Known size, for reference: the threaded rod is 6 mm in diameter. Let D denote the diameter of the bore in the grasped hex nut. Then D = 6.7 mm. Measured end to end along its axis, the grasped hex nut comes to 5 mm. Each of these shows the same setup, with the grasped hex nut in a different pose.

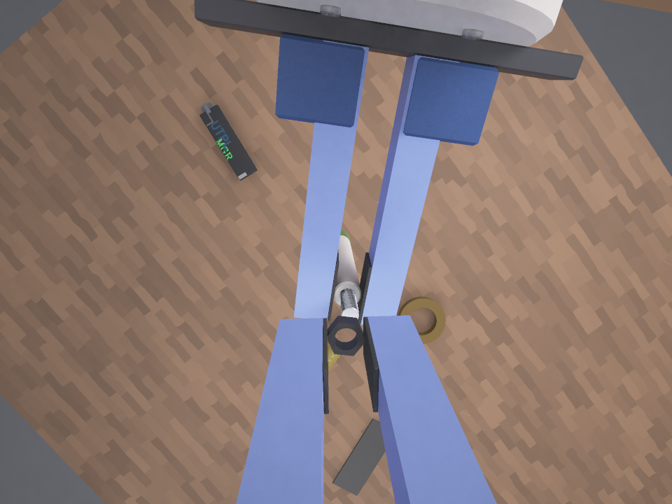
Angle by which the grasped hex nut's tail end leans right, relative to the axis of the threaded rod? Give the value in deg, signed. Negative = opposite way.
1
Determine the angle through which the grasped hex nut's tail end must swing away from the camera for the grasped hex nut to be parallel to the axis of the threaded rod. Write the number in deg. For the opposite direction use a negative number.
6
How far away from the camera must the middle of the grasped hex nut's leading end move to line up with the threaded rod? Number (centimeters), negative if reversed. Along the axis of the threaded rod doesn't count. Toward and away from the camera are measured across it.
0.1
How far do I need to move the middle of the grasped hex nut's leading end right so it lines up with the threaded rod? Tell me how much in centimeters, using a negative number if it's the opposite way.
0.2
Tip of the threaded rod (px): (350, 315)

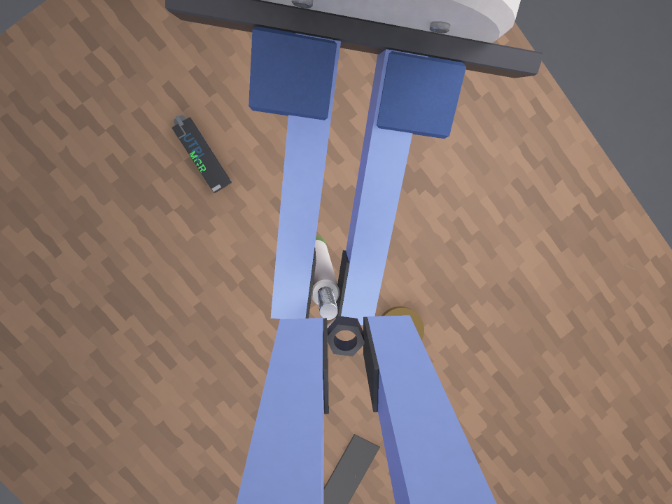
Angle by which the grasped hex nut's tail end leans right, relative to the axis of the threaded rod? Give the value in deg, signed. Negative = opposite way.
-8
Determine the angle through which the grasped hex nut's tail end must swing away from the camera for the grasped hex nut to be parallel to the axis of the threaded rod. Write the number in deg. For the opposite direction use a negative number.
-2
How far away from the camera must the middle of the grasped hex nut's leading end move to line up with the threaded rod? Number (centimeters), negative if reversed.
-0.3
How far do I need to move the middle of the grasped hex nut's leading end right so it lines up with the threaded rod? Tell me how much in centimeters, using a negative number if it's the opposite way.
-0.4
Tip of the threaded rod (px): (328, 311)

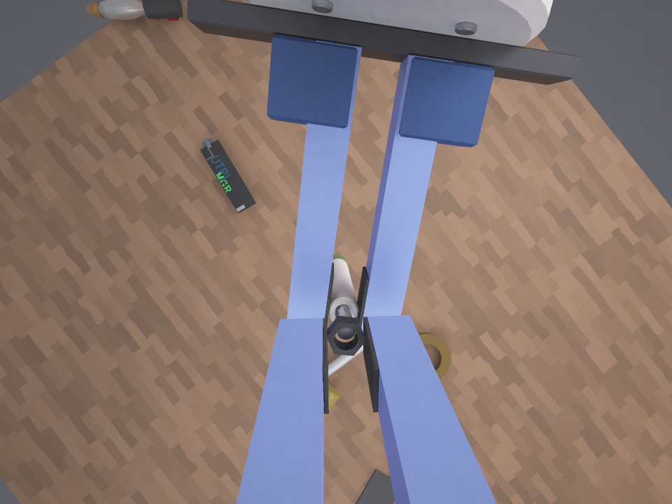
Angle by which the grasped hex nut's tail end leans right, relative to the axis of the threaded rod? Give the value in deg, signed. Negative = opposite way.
0
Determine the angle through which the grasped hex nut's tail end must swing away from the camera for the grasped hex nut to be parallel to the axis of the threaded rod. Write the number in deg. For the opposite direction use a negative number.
0
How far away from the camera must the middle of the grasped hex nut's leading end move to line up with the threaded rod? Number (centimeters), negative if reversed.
0.0
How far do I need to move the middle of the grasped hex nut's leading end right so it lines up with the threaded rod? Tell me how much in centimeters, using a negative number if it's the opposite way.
0.0
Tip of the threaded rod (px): (346, 330)

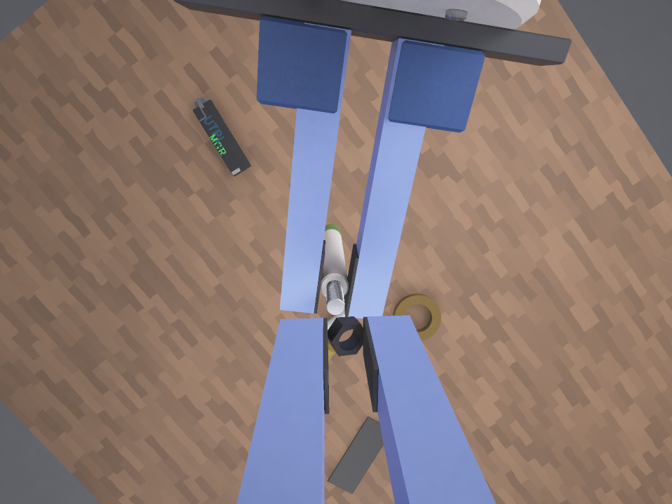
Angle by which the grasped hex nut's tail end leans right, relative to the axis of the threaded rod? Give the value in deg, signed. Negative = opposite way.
20
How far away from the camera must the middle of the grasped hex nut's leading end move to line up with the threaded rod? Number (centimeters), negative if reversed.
-0.3
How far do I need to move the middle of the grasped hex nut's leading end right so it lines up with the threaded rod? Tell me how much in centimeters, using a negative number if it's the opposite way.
-0.2
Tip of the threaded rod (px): (335, 307)

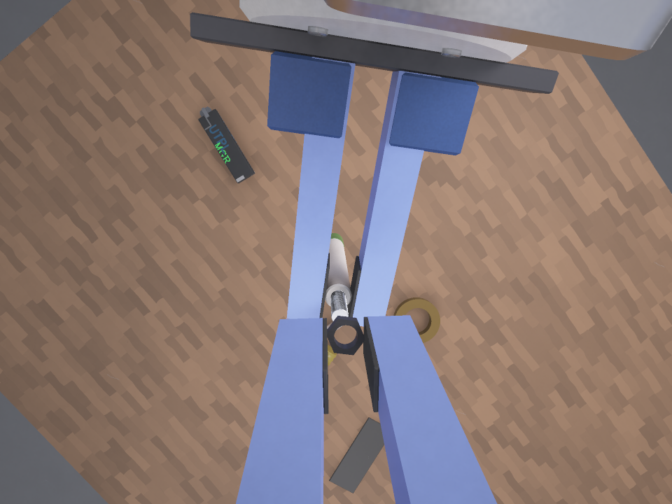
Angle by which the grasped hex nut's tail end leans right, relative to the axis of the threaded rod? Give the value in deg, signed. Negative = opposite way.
1
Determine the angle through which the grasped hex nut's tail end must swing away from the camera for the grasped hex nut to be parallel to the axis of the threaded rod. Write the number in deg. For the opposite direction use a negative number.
17
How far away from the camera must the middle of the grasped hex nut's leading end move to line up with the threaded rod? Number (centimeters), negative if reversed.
0.3
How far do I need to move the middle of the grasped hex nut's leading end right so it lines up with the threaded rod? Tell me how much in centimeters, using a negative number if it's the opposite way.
-0.1
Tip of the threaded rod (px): (339, 317)
